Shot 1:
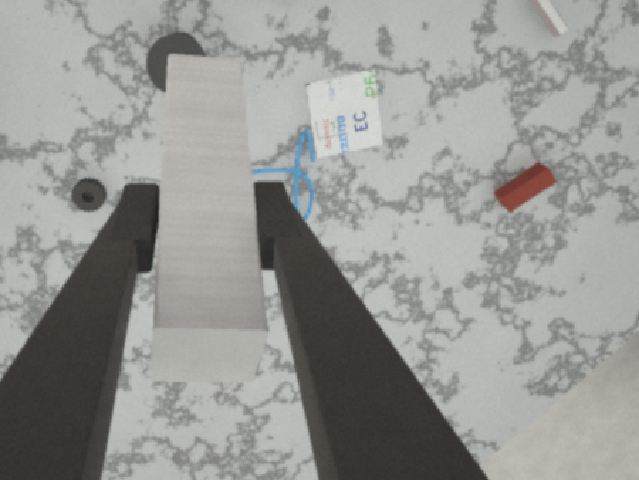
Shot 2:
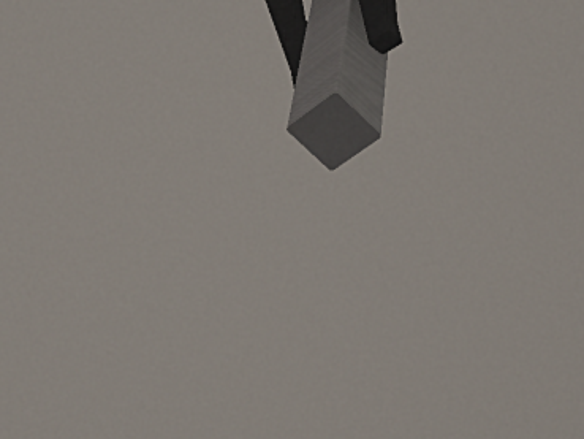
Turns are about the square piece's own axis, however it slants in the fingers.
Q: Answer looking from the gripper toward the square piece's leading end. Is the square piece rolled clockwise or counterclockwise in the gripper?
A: Clockwise
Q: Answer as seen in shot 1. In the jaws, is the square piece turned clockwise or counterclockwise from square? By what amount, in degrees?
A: 6° clockwise
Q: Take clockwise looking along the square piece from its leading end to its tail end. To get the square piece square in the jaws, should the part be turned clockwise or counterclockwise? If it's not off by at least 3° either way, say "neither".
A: Clockwise
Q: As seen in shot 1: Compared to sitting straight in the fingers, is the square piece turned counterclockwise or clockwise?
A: Clockwise
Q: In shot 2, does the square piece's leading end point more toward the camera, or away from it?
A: Toward
